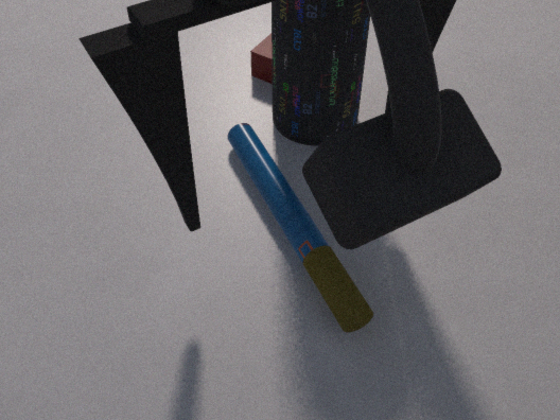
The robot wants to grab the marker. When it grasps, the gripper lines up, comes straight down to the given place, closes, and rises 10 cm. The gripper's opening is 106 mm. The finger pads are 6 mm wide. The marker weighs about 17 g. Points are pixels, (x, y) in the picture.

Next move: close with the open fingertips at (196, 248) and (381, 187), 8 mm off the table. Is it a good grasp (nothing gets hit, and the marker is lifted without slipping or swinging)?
Yes.
